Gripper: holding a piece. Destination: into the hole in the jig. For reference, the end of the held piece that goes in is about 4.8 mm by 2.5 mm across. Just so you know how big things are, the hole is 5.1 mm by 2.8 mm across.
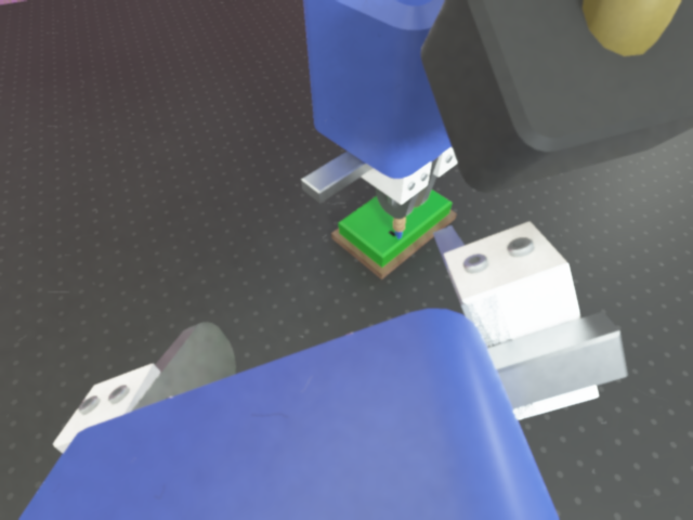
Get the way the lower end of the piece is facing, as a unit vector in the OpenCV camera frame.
[0.05, 0.57, 0.82]
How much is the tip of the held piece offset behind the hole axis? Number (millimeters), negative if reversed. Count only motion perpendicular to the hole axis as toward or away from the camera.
-2.8
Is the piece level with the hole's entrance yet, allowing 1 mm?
Yes
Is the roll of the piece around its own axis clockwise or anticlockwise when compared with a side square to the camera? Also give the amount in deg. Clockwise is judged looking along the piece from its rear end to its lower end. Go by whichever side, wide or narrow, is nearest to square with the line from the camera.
Unclear from this view: probably between 4° clockwise and 36° anticlockwise. I'd look again from closer, or from another side.
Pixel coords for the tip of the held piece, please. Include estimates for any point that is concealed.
(398, 237)
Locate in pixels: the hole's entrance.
(392, 233)
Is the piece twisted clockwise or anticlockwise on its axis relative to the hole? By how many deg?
Can't tell exactly from this view: somewhere between 47° clockwise and 6° clockwise. A closer look or another angle would help.
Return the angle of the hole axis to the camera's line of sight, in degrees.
41°
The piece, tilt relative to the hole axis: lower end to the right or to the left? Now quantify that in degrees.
Right, 2°
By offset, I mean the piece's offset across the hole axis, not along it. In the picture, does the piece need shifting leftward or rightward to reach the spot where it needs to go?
It needs shifting leftward.
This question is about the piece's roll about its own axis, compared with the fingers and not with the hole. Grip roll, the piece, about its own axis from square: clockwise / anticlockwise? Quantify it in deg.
Hard to tell from this view: probably between 48° clockwise and 8° clockwise. A closer look or another angle would help.
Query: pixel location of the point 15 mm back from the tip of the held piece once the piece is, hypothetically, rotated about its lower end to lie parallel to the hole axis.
(400, 219)
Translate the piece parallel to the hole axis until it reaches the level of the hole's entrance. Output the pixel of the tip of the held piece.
(398, 237)
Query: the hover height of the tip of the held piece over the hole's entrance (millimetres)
0.2 mm
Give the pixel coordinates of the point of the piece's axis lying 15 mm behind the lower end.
(399, 220)
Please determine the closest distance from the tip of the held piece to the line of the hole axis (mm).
4.4 mm
